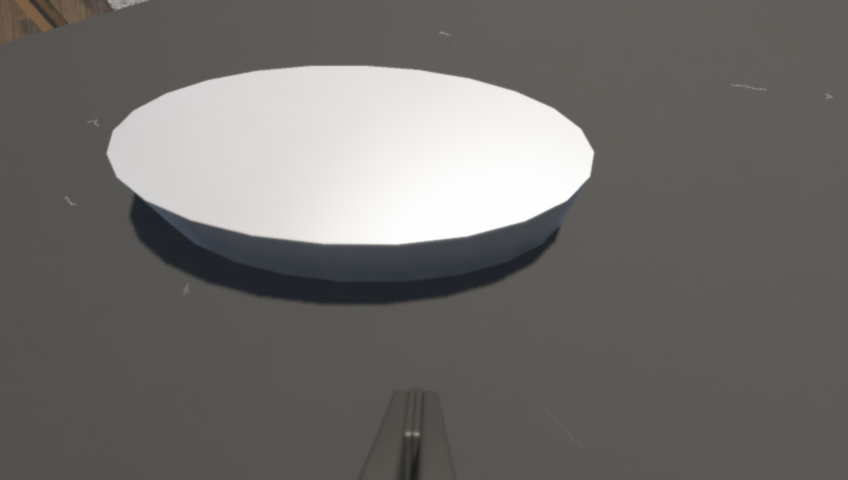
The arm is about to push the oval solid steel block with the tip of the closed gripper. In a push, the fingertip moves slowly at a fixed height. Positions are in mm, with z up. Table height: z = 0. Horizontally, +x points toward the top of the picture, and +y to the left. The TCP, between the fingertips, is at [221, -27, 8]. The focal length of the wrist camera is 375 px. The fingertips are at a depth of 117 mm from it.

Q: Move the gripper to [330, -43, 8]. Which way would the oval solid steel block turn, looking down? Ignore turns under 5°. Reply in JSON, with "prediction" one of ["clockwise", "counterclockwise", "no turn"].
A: {"prediction": "counterclockwise"}

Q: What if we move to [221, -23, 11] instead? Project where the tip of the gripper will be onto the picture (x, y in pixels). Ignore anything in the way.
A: [403, 407]

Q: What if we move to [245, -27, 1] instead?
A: [417, 337]

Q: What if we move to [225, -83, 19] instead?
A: [608, 388]
